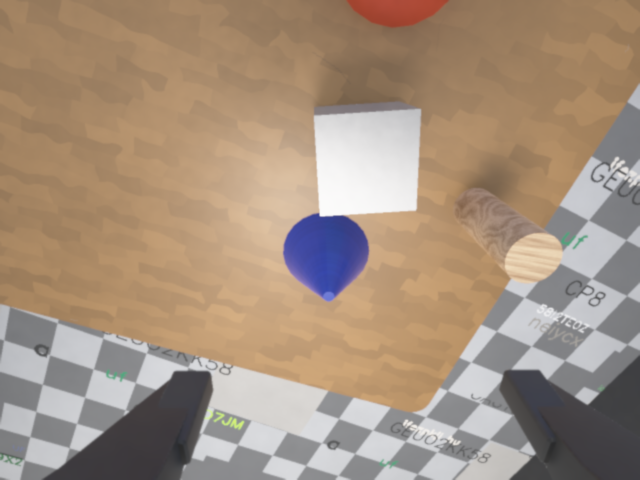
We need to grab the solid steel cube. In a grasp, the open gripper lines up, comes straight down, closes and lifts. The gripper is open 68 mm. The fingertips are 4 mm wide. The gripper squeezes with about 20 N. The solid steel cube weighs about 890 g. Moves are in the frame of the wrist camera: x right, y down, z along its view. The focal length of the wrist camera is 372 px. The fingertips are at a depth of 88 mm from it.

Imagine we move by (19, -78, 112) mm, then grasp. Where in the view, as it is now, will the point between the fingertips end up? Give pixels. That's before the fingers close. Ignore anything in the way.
(372, 156)

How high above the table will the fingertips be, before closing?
25 mm

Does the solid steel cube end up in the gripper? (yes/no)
yes

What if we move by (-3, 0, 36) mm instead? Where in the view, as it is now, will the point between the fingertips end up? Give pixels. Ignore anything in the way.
(338, 339)

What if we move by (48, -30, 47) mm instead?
(476, 247)

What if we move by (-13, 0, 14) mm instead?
(303, 360)

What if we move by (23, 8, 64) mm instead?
(399, 340)

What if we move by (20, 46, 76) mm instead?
(386, 418)

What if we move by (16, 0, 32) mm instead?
(397, 343)

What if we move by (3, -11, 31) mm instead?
(357, 308)
